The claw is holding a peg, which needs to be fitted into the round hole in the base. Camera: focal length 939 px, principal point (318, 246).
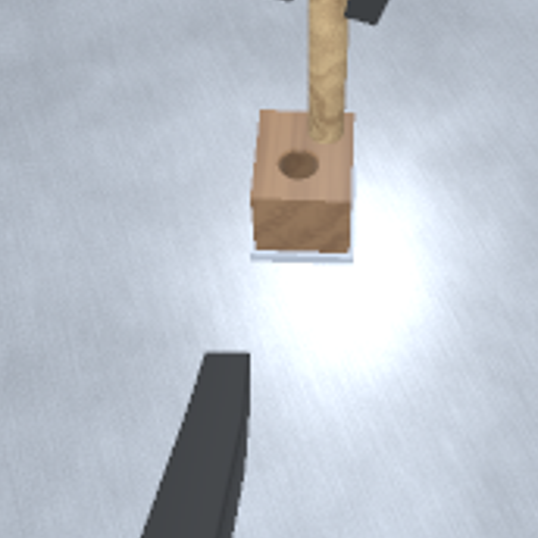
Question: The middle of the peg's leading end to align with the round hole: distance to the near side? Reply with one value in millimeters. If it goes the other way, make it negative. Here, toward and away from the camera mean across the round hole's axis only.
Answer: 9.6

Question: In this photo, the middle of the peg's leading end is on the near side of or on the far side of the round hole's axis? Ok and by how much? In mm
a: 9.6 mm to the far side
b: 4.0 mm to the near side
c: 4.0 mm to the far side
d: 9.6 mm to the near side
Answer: a

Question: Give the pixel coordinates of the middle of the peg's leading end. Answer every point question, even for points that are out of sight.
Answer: (325, 134)

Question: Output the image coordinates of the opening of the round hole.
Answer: (298, 163)

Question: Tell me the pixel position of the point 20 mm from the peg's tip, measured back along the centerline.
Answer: (327, 82)

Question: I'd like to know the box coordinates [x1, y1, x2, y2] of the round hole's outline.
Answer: [279, 149, 317, 177]

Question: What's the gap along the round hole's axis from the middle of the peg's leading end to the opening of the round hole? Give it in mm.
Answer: 1.4 mm

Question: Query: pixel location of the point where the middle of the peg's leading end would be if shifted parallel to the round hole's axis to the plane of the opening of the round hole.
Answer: (325, 137)
